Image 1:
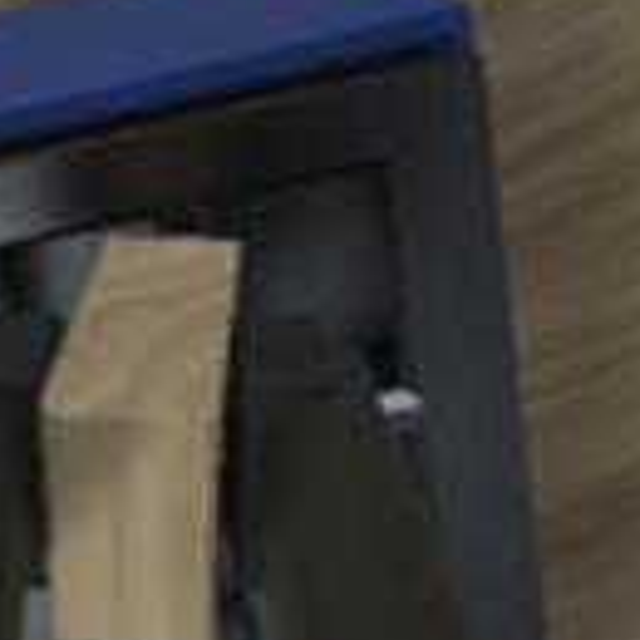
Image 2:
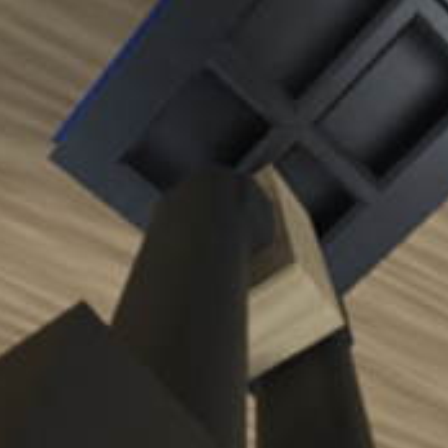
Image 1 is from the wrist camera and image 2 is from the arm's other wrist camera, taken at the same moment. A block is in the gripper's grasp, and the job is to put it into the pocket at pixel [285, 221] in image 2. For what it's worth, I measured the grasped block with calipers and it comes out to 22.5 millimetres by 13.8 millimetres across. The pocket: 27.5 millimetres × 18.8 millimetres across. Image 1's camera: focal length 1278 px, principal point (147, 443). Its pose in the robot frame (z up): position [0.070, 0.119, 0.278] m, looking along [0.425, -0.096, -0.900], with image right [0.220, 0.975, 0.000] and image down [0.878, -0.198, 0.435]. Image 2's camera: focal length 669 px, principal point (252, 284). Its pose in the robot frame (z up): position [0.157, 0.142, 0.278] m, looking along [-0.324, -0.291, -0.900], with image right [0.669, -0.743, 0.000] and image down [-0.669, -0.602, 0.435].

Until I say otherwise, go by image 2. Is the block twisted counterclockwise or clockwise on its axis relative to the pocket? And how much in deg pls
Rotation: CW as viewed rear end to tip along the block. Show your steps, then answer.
Across its tip, its midline runs from (204, 244) to (285, 190)
Matched to the pocket, that would run from (212, 251) to (278, 182)
So it's rolled about 13° clockwise
Answer: clockwise, 13 degrees

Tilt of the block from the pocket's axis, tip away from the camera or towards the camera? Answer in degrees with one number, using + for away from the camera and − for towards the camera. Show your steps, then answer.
Tip at (244, 218)
30 mm back along its center line: (254, 290)
If it were straight, that would be at (242, 279)
The difference has a component of 12.1 px away from the camera
At about 5.25 px/mm, that's 12.1 / 5.25 = 2.3 mm
Its rear end leans asin(2.3 / 30) = 4° that way, so its tip points towards the camera
Answer: -4

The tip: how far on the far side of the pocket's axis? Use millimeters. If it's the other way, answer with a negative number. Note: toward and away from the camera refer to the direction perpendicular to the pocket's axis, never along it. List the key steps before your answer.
Image 2: tip at (244, 218), pocket at (285, 221)
Image 1: tip at (173, 335), pocket at (100, 350)
Let g be the gap along the axis, d the offset away from image 2's camera, and s the offset to the right in image 2
s ≈ -8.9 mm
In image 2 it looks -1.9 mm out along the axis: 0.35 g + 0.93 d + 0.08 s = -1.9
In image 1 it looks -2.5 mm out along the axis: 0.37 g - 0.41 d + 0.83 s = -2.5
Solving: g = 8.3 mm, d = -4.4 mm
Answer: -4.4

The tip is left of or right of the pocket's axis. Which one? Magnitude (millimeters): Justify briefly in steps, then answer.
Tip at (244, 218), pocket at (285, 221)
Gap along the axis ≈ 8.3 mm
Pushed straight in, it lands at (244, 205)
Its miss has a component of 39.9 px left
Scale that way ≈ 4.49 px/mm
Offset = 39.9 / 4.49 = 8.9 mm
Answer: left, 8.9 mm

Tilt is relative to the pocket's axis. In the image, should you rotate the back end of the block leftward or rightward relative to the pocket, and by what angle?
Leftward, 4°

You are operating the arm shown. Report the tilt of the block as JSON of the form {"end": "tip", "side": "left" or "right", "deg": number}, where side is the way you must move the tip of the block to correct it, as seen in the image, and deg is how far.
{"end": "tip", "side": "right", "deg": 4}

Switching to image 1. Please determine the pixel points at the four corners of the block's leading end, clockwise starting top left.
(117, 242), (231, 245), (225, 422), (119, 418)

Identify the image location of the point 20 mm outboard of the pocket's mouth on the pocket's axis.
(93, 421)

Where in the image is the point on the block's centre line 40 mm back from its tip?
(134, 513)

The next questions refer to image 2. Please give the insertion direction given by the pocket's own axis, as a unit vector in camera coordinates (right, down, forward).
[0.00, -0.44, 0.90]

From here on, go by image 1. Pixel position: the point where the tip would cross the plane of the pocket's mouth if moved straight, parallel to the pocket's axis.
(171, 309)
